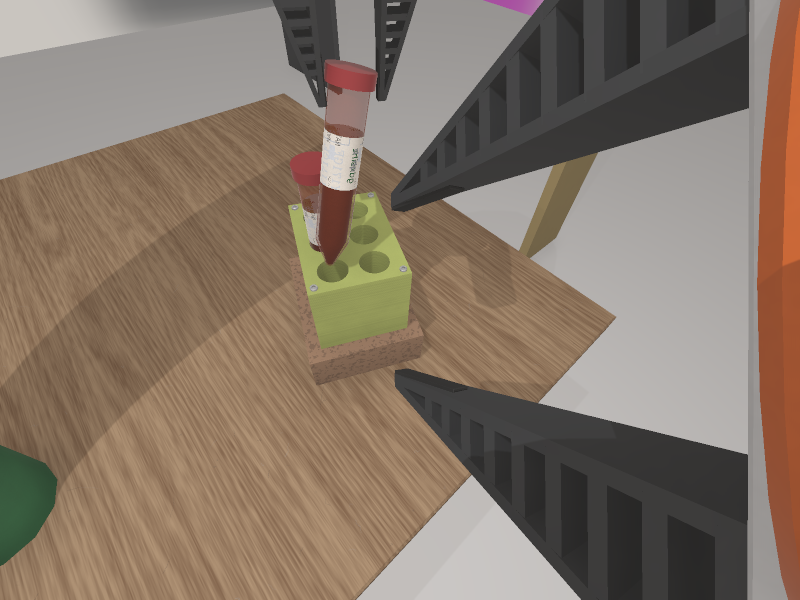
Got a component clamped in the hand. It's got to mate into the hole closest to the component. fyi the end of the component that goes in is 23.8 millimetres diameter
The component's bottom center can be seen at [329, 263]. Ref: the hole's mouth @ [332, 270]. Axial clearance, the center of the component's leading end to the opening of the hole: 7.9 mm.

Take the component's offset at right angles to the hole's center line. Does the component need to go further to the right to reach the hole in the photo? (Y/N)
Y
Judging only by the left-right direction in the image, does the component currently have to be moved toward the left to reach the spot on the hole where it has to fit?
No
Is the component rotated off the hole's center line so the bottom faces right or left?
left
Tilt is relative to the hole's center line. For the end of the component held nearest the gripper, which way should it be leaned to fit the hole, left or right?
left
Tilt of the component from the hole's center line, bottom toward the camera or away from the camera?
toward
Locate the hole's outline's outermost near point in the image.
[334, 282]
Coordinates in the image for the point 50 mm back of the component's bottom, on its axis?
[336, 202]
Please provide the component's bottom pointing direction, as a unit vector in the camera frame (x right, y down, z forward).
[-0.21, 0.76, 0.62]
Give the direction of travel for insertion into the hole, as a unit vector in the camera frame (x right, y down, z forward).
[-0.04, 0.62, 0.79]
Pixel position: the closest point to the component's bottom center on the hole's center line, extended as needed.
[331, 263]
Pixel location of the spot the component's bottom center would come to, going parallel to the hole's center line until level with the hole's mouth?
[330, 270]
